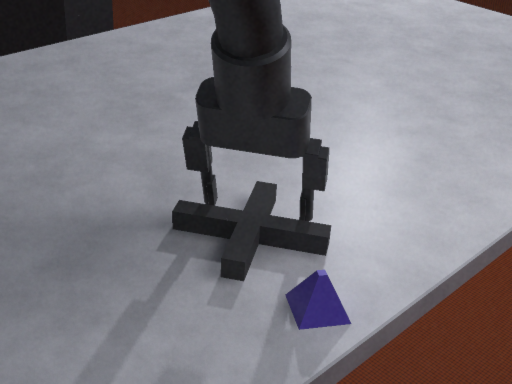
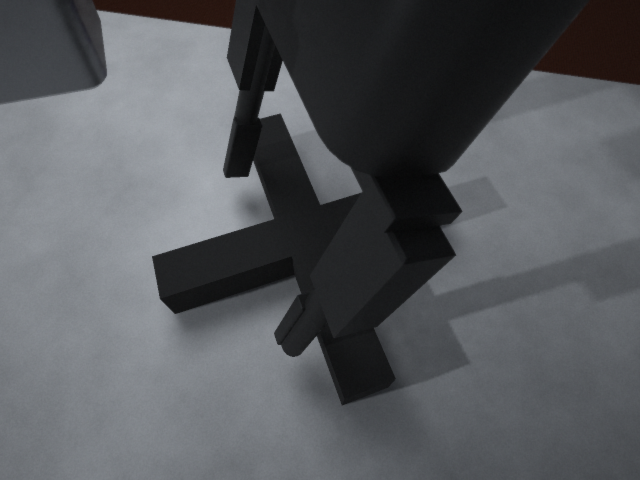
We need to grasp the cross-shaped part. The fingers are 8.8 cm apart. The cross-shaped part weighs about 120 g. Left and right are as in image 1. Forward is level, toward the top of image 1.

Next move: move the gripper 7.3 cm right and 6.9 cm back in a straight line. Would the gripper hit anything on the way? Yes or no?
Yes
